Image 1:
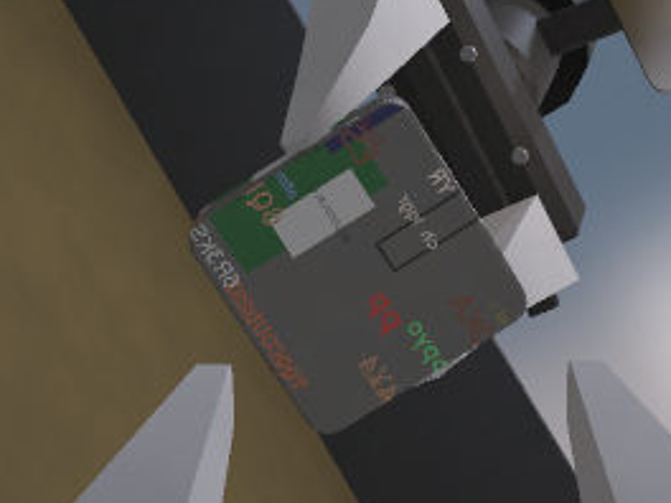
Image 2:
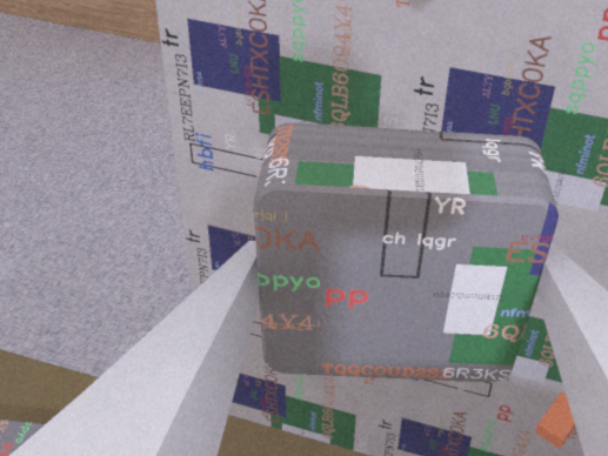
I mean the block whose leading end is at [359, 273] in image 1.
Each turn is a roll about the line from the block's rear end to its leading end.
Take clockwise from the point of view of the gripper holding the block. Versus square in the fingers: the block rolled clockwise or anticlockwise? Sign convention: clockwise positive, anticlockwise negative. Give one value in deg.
5.1
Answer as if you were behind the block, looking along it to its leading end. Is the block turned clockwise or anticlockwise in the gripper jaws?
clockwise
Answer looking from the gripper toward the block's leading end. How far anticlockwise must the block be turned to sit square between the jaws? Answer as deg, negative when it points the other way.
5.1
